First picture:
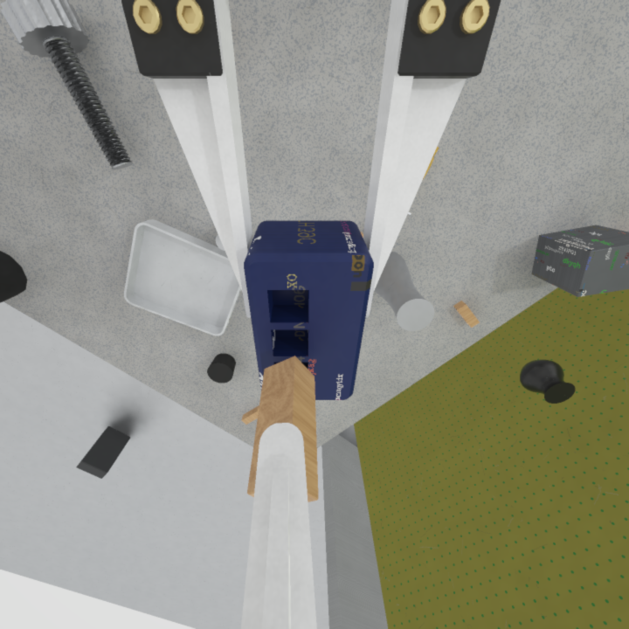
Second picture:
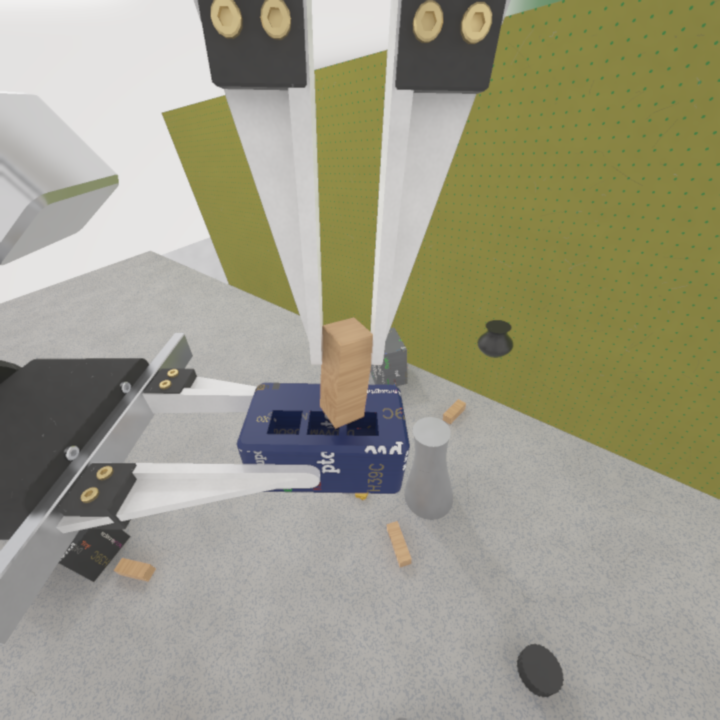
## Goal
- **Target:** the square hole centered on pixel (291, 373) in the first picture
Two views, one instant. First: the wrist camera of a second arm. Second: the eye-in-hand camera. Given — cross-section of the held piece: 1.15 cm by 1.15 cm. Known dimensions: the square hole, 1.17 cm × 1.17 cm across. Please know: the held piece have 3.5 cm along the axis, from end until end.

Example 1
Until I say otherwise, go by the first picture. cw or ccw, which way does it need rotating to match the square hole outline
cw
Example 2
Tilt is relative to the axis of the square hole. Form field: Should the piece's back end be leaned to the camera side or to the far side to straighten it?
The back end should be leaned 3° to the camera side.
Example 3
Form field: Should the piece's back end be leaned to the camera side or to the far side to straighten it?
The back end should be leaned 3° to the camera side.
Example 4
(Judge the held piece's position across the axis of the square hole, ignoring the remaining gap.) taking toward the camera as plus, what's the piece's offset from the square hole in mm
+7.7 mm
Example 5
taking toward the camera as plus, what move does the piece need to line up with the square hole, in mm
-7.7 mm
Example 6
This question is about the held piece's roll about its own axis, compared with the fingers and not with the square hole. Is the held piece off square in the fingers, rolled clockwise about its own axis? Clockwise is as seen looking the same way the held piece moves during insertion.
no
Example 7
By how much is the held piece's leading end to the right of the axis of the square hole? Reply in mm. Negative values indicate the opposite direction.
-0.6
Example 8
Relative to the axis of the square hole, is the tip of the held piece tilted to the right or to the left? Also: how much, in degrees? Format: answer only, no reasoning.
0°
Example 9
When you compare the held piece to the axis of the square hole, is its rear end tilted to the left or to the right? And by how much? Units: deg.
0°
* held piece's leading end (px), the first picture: (289, 371)
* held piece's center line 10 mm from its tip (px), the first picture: (288, 399)
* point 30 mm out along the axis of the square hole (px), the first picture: (287, 460)
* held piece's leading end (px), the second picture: (341, 411)
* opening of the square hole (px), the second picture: (362, 423)
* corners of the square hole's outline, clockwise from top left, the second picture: (346, 411), (377, 411), (379, 436), (346, 435)
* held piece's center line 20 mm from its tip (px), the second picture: (345, 369)
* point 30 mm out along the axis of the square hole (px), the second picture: (366, 359)
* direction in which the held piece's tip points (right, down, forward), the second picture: [-0.07, 0.79, 0.61]
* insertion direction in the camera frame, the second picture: [-0.01, 0.79, 0.61]
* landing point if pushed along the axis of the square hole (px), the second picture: (341, 423)
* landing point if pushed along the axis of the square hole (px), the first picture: (290, 358)
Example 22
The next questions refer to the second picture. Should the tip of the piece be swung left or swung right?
It should be swung right.
